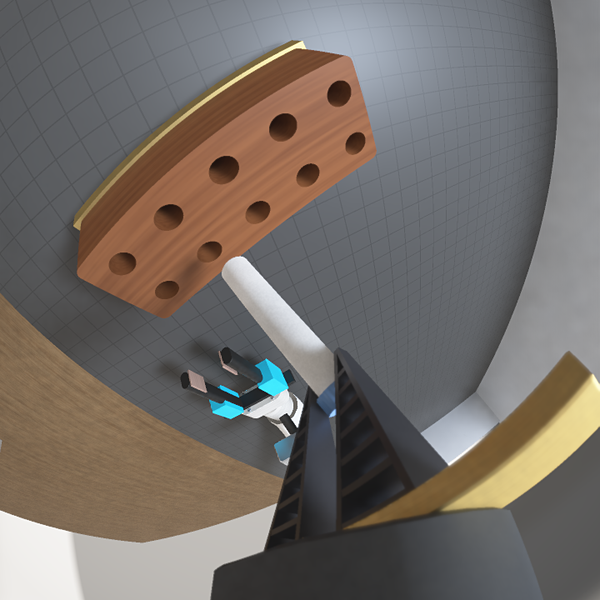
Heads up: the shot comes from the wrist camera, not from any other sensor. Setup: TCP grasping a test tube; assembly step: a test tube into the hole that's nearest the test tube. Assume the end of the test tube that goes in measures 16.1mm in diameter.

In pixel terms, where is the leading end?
(234, 268)
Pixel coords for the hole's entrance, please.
(209, 252)
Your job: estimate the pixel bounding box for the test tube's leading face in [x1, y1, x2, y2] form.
[222, 256, 245, 278]
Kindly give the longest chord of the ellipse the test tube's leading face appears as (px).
27 px
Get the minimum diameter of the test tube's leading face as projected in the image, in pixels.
18 px
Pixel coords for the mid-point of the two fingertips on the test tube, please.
(327, 368)
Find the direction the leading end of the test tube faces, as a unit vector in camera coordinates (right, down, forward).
[-0.61, -0.63, 0.49]
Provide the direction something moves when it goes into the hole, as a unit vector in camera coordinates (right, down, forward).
[-0.50, -0.71, 0.50]
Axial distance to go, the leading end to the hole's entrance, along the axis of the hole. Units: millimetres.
30.4 mm
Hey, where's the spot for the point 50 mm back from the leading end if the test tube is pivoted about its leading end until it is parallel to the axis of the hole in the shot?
(276, 341)
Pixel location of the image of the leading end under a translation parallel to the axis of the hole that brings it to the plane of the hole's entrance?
(216, 236)
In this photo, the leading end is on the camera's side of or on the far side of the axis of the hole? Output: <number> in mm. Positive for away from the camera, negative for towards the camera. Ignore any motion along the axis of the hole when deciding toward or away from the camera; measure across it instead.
-9.0
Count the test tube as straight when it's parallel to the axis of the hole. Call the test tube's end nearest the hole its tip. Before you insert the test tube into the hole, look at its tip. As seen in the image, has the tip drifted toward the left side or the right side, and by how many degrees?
The left side, 7.7 degrees
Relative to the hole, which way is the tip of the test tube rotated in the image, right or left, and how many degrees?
Left, 7.7 degrees
